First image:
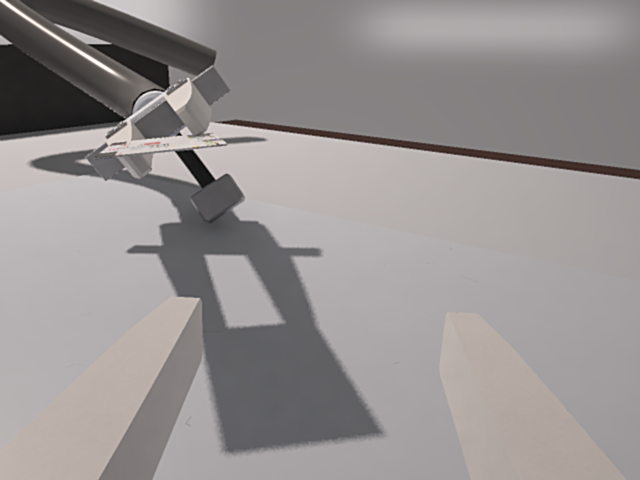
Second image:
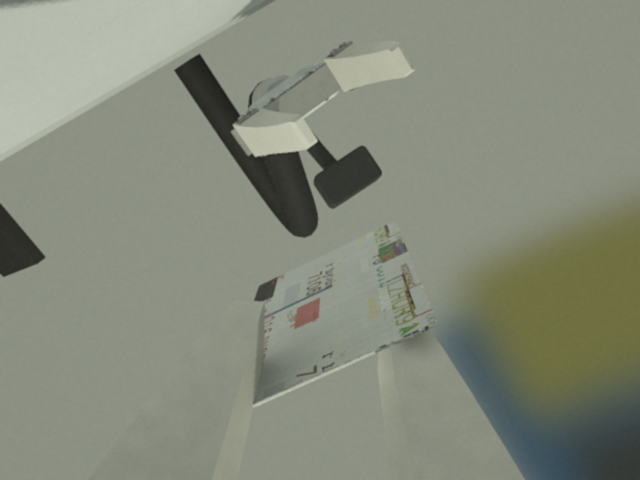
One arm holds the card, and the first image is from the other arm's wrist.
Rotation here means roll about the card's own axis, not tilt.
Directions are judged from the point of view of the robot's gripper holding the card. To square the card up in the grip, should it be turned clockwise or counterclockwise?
Clockwise
